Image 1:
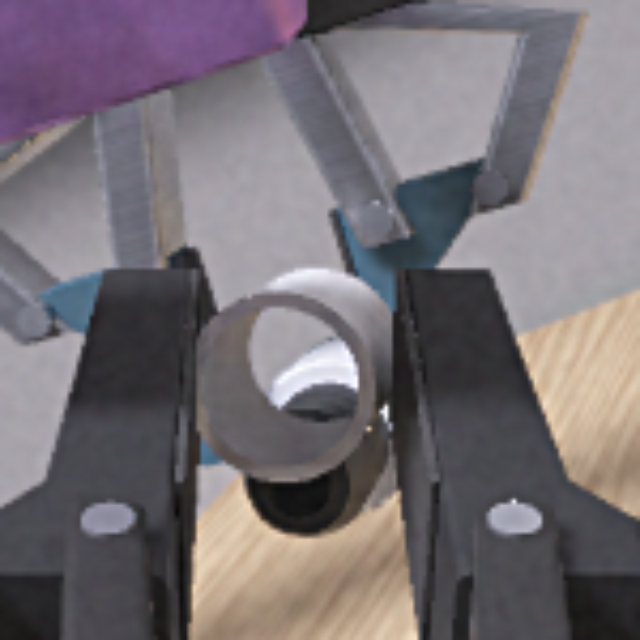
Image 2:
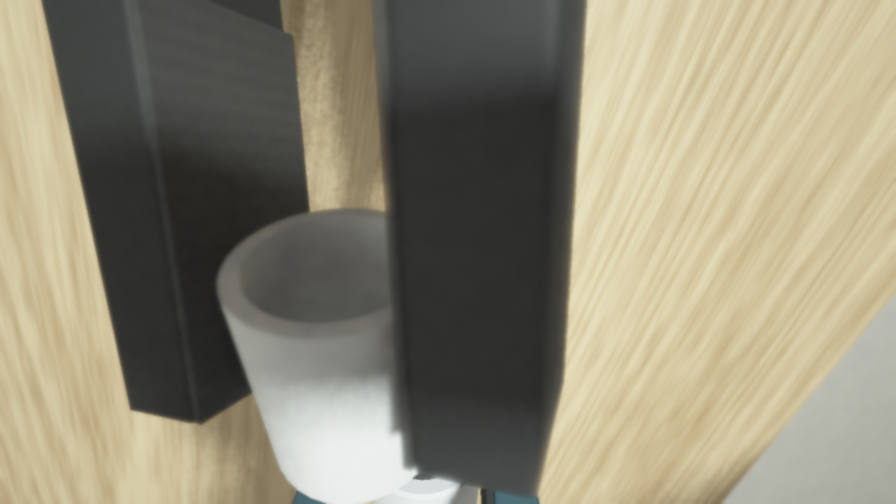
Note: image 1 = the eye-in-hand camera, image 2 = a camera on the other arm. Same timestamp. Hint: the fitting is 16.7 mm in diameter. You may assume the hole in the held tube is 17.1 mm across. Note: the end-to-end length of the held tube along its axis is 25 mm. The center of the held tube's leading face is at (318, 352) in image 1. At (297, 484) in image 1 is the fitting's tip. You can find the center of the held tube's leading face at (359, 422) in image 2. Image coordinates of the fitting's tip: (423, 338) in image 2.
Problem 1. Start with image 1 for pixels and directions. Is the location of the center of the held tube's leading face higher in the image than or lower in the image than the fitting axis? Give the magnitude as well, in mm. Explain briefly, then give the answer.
Leading end at (318, 352), fitting at (297, 484)
Gap along the axis ≈ 0.1 mm
Pushed straight on, it lands at (318, 352)
Its miss has a component of 132.9 px up in the image
Scale that way ≈ 8.08 px/mm
Offset = 132.9 / 8.08 = 16.4 mm
Final answer: 16.4 mm higher
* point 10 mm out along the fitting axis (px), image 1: (282, 503)
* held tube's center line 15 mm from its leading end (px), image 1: (296, 372)
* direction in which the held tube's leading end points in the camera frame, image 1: [0.20, -0.11, 0.97]
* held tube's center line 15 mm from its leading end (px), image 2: (347, 338)
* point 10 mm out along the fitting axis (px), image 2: (423, 288)
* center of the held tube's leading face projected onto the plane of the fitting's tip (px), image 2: (359, 422)
